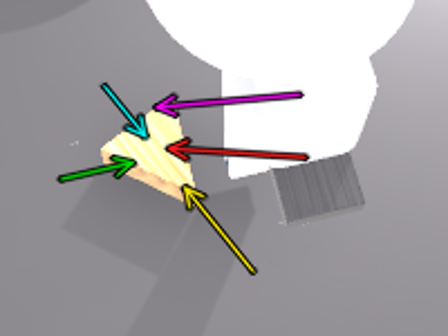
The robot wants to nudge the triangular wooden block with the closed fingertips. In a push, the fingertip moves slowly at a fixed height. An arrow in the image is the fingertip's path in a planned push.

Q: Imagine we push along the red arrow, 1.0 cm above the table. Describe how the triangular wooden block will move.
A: It slides along with almost no turn.
